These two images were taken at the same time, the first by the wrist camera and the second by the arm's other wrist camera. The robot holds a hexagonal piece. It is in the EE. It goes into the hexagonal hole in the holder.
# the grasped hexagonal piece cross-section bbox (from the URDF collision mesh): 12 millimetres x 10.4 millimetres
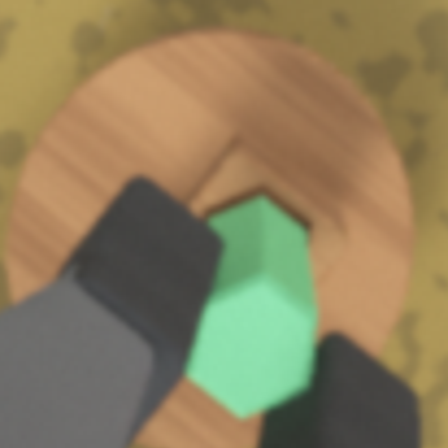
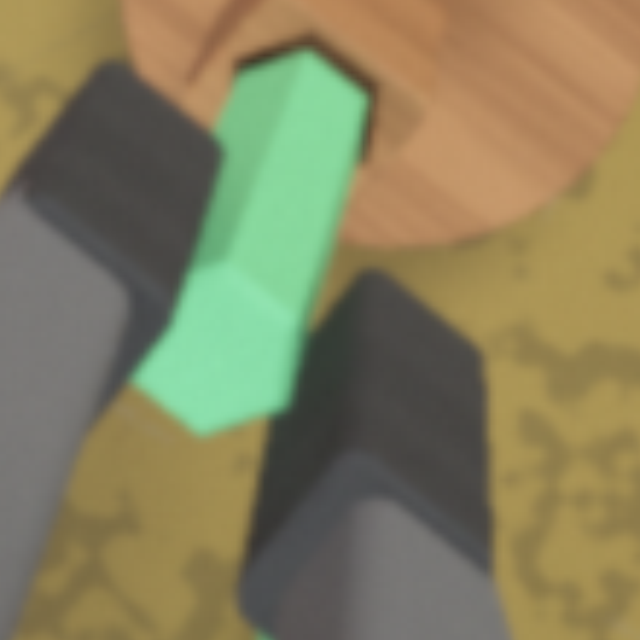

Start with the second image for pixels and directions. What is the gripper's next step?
It's lined up and straight, so push it straight in.
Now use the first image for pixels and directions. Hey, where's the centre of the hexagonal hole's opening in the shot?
[253, 249]
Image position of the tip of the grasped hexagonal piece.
[253, 252]
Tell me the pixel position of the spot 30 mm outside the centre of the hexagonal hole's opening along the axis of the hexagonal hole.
[250, 313]
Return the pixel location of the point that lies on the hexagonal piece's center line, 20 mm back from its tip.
[253, 301]
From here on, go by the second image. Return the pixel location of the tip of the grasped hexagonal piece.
[298, 118]
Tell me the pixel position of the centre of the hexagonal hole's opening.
[301, 110]
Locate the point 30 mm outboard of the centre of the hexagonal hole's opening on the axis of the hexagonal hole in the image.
[233, 320]
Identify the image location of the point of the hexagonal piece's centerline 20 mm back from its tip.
[253, 241]
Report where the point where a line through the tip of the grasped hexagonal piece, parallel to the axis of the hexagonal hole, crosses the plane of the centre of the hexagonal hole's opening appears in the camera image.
[301, 109]
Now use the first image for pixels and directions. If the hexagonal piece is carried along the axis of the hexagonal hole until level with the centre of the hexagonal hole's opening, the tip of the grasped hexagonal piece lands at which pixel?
[253, 250]
